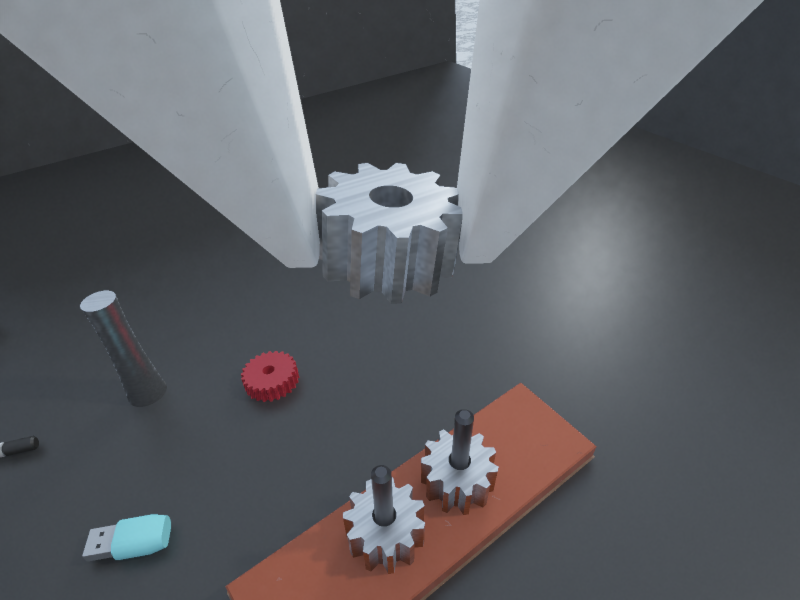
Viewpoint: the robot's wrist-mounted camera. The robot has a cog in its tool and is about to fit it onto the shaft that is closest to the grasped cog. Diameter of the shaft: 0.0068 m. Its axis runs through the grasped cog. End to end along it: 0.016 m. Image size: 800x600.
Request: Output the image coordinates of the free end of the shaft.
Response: (381, 472)

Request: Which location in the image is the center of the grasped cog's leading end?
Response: (386, 259)

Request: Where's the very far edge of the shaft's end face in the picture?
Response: (380, 466)

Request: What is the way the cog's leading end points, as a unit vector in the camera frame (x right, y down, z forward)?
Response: [-0.07, 0.76, 0.65]

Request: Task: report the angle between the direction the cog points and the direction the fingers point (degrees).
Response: 26

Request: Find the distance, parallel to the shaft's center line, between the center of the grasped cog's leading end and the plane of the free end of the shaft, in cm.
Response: 8.64 cm

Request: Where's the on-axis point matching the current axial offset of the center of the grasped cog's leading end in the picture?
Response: (365, 266)

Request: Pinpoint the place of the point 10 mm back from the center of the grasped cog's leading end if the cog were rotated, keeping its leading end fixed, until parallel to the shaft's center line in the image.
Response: (384, 221)

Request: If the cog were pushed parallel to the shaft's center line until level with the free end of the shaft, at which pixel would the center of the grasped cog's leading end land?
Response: (394, 465)

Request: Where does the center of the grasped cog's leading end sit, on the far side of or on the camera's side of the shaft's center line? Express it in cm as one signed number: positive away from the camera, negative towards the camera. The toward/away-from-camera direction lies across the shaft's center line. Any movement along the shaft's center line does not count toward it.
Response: 0.20

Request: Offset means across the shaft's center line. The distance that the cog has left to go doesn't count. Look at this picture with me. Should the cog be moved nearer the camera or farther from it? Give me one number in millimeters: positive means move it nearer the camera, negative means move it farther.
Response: +2.0 mm

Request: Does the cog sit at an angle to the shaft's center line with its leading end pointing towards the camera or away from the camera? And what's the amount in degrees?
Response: 3 deg towards

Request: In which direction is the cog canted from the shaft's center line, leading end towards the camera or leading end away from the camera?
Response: towards

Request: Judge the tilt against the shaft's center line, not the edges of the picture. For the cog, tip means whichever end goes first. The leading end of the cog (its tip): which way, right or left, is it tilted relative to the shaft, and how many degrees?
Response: Left, 6°

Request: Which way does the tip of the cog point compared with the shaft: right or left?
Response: Left
